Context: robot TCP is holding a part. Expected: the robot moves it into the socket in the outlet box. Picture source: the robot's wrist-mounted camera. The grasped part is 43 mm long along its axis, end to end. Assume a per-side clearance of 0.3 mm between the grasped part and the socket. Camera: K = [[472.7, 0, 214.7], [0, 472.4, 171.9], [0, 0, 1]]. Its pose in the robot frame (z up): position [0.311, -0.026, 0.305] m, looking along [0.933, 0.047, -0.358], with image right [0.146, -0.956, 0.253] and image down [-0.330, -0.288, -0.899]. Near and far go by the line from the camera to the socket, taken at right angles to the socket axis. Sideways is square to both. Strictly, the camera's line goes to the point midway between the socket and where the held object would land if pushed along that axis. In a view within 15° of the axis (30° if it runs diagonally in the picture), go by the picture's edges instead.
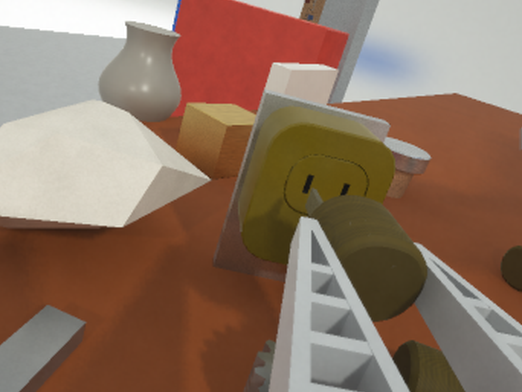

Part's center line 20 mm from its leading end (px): [347, 234]

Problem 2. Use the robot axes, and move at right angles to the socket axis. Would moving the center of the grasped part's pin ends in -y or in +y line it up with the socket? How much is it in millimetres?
-y, 2 mm
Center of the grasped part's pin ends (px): [330, 202]

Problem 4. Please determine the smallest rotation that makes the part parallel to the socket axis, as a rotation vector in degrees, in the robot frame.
[0, 0, 0]

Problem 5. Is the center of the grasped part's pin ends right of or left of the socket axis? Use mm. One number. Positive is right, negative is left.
-1
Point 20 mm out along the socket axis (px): [341, 216]

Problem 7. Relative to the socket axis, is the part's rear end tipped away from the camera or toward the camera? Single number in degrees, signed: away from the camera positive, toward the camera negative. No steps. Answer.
0

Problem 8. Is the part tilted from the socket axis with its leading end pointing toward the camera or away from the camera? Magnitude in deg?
0°
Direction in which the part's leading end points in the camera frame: [-0.01, -0.37, 0.93]
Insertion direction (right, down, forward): [-0.01, -0.37, 0.93]
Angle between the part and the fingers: 0°
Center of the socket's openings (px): [326, 188]

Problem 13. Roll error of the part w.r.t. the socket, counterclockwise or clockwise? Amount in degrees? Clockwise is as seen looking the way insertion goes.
0°
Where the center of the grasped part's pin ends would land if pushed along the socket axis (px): [320, 184]

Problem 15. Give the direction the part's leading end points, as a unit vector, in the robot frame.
[0.99, 0.16, 0.00]
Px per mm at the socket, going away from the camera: 2.7
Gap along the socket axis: 13 mm

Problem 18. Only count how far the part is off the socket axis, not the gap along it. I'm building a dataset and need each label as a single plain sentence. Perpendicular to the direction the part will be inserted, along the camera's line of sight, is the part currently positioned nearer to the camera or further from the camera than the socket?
It is positioned nearer to the camera.

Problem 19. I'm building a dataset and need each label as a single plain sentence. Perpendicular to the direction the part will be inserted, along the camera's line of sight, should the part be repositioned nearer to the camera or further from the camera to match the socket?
It should be repositioned further from the camera.
